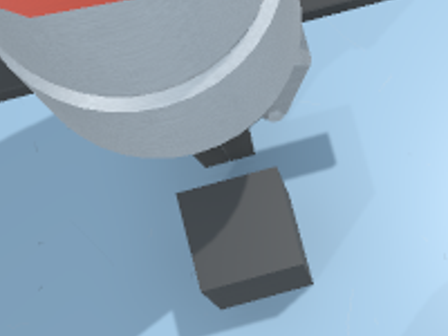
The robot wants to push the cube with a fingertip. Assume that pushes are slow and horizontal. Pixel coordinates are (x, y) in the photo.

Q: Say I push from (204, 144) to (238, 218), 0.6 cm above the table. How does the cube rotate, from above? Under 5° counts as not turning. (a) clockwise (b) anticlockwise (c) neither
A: c
